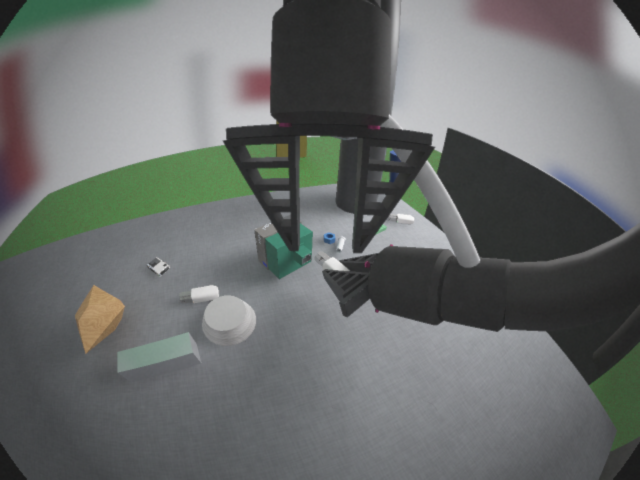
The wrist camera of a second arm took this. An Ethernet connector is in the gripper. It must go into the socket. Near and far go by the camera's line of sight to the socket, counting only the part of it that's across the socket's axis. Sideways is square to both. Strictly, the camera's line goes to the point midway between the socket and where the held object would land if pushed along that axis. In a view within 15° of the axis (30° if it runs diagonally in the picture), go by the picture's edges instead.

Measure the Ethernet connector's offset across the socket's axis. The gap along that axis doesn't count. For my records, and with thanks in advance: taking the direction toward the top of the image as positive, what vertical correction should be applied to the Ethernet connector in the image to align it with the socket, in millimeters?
-10.8 mm
